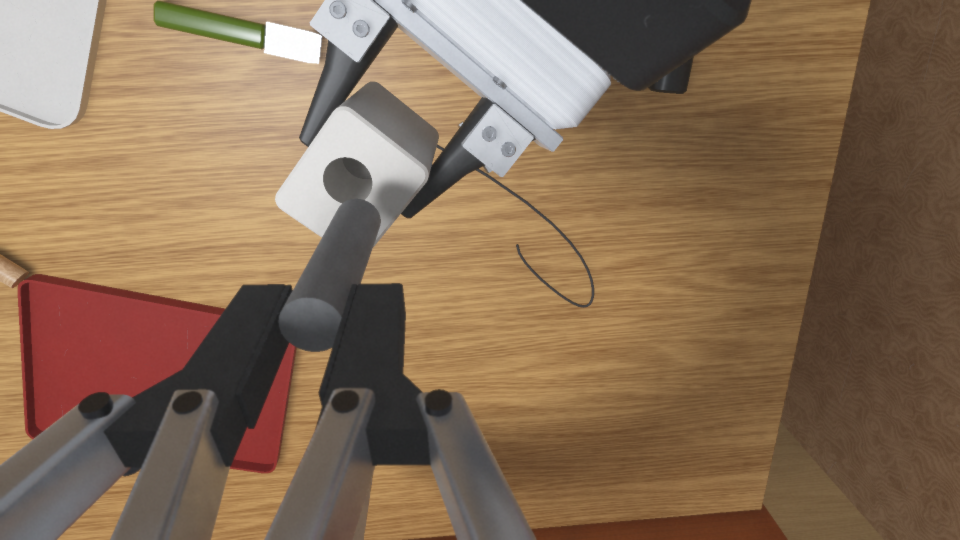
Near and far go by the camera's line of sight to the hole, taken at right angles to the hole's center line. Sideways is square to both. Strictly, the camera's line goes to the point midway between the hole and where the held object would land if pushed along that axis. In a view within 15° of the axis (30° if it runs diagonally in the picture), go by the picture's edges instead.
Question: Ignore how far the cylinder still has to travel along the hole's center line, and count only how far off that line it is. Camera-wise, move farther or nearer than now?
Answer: Nearer

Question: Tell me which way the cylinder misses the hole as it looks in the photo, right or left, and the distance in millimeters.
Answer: Right, 8.6 millimeters

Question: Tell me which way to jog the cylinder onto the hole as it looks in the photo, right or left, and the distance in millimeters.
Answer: Left, 8.6 millimeters

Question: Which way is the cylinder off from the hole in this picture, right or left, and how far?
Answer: Right, 8.6 mm

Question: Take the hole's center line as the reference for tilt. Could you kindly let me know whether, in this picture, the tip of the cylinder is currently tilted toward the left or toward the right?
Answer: The tip is tilted toward the left.
